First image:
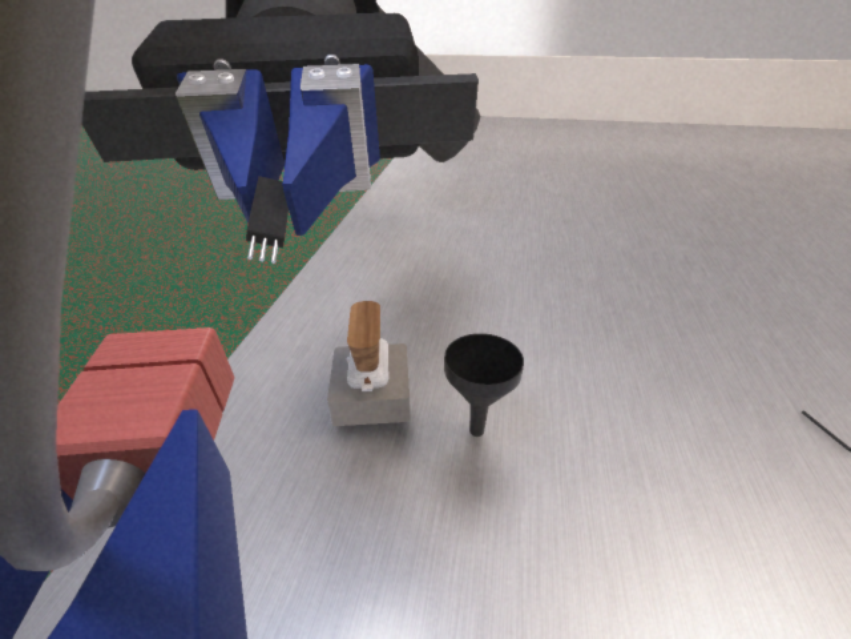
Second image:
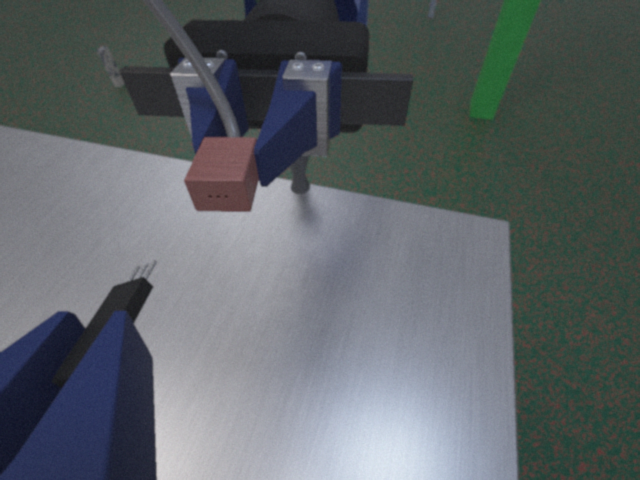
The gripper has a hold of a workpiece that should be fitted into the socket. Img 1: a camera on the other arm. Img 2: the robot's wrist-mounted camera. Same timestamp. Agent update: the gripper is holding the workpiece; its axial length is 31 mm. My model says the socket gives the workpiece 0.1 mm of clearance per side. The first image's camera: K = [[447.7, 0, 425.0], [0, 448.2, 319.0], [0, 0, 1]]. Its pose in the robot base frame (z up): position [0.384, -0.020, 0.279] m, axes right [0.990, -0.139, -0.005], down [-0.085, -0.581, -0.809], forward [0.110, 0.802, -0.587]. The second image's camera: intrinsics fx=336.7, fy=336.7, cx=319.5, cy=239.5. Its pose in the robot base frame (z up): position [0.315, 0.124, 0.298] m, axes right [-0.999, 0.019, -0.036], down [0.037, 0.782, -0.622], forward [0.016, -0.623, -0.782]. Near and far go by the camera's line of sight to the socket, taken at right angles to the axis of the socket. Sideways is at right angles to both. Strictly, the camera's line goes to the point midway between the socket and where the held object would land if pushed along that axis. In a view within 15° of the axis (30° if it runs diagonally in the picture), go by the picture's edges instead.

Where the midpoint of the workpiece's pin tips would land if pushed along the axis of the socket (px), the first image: (230, 343)
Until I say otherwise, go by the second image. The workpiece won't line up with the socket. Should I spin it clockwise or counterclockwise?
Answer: Spin it 20° clockwise.
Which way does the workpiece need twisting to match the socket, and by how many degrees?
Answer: Clockwise, 20°
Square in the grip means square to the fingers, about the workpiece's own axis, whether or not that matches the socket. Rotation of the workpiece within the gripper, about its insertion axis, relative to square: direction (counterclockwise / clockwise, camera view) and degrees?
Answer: counterclockwise, 20°
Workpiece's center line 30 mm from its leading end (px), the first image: (274, 186)
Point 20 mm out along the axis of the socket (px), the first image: (206, 293)
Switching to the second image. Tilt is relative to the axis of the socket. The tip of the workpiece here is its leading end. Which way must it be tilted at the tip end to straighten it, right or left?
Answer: left
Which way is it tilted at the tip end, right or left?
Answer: right
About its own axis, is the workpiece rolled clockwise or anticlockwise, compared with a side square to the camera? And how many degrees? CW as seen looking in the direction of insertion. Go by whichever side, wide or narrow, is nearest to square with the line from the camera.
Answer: Clockwise, 32°
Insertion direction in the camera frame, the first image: [0.09, 0.63, -0.77]
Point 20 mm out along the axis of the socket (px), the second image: (201, 245)
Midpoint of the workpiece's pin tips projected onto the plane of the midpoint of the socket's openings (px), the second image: (181, 190)
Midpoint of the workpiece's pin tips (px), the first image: (261, 259)
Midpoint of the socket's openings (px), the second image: (218, 196)
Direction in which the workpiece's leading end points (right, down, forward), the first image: [0.12, 0.75, -0.65]
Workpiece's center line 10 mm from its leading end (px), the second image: (128, 294)
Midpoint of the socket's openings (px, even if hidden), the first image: (174, 357)
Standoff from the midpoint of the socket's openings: 28 mm
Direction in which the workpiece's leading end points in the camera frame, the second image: [0.00, -0.62, 0.78]
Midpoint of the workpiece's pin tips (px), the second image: (146, 264)
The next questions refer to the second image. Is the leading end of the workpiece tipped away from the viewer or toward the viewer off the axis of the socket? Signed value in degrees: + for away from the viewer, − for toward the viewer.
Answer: 9
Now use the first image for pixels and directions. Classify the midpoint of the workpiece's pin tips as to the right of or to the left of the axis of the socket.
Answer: Right
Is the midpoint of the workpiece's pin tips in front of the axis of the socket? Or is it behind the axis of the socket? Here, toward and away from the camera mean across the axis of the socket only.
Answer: In front
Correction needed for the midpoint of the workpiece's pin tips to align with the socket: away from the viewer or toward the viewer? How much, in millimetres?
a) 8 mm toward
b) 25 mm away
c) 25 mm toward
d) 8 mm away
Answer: d
